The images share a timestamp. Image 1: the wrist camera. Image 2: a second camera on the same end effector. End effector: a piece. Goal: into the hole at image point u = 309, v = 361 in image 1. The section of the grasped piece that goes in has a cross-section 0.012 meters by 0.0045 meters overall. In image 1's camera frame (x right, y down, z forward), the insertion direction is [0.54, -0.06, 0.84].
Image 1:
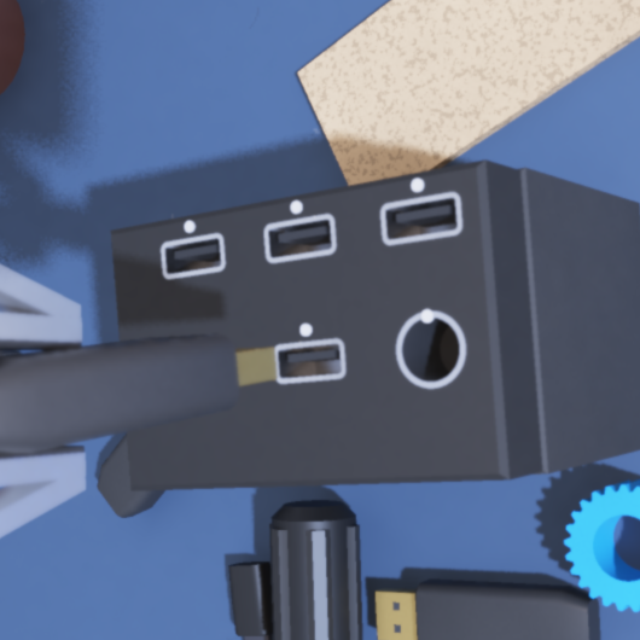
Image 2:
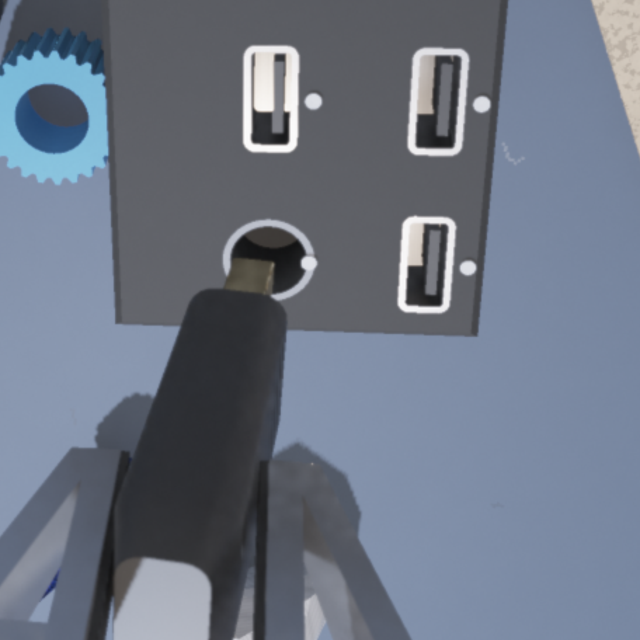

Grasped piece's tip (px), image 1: (242, 364)
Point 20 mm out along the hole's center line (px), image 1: (240, 363)
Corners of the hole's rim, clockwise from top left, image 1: (277, 349), (339, 343), (342, 373), (279, 379)
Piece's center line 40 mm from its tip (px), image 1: (32, 399)
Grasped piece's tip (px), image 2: (250, 308)
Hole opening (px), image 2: (270, 99)
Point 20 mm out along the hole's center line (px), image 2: (263, 163)
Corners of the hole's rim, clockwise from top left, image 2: (250, 51), (292, 52), (290, 146), (250, 145)
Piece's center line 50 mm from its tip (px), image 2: (166, 606)
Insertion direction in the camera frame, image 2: [0.11, -0.46, 0.88]
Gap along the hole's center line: 34.5 mm
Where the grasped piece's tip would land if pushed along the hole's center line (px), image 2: (264, 177)
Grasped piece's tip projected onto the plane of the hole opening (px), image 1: (364, 360)

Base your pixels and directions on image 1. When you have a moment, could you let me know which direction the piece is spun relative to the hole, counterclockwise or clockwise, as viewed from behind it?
Clockwise

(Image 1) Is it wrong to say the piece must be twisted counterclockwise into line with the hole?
No

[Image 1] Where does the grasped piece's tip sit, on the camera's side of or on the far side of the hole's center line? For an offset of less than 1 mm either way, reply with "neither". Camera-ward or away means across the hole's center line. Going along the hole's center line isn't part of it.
Camera's side

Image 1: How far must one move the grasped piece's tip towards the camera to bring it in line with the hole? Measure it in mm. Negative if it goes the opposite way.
-10.8

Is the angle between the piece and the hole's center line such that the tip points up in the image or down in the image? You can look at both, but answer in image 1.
Up

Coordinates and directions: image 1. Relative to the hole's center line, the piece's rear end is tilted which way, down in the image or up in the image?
Down

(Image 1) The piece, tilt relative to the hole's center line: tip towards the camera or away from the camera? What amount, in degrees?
Towards, 1°
